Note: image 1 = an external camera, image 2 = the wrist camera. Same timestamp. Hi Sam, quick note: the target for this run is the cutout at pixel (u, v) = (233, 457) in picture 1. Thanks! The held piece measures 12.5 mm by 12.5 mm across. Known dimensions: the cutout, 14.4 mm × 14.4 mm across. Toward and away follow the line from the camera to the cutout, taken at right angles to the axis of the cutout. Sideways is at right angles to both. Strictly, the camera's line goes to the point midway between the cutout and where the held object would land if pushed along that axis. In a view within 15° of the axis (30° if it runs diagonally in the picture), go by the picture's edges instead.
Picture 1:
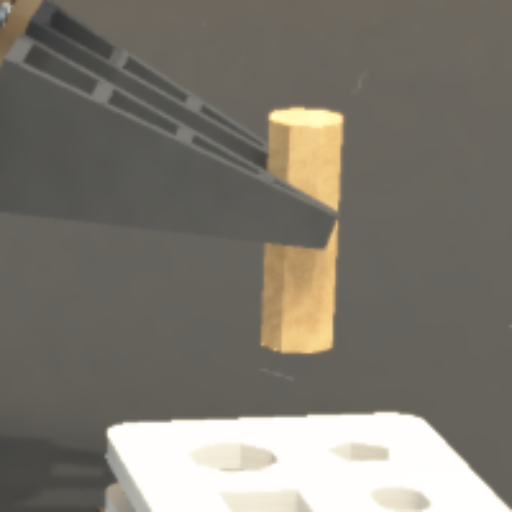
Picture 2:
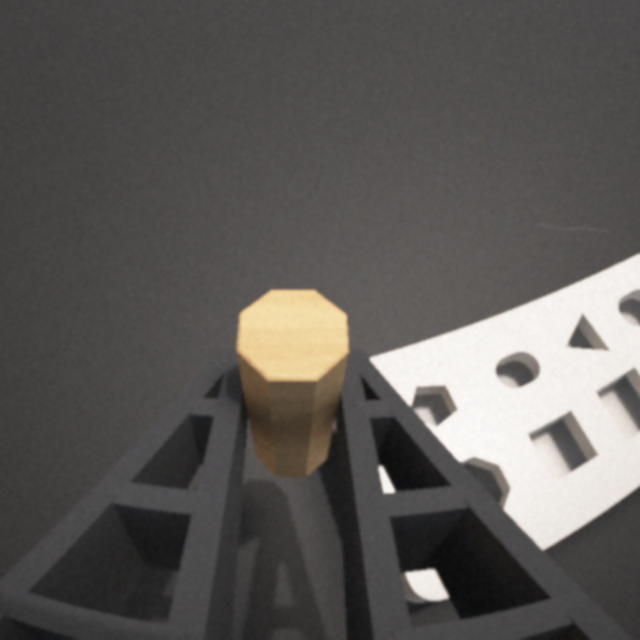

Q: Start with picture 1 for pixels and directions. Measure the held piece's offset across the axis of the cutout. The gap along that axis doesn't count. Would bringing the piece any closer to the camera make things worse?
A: No

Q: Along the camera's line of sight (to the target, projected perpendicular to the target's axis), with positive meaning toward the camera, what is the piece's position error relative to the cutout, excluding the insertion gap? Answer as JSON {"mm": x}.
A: {"mm": -36}

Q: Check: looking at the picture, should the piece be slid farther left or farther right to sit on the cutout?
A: Farther left

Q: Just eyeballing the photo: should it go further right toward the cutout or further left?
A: It should go further left.
